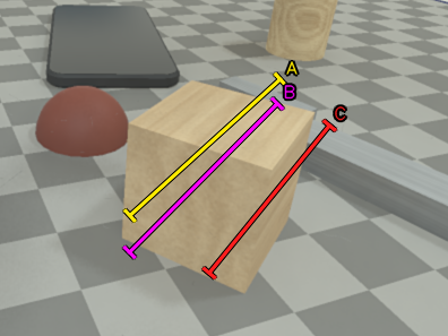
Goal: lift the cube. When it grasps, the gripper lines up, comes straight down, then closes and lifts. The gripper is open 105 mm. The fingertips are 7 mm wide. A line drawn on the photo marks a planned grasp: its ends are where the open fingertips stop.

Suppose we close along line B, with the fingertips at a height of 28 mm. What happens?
It's held firmly, and lifts cleanly.
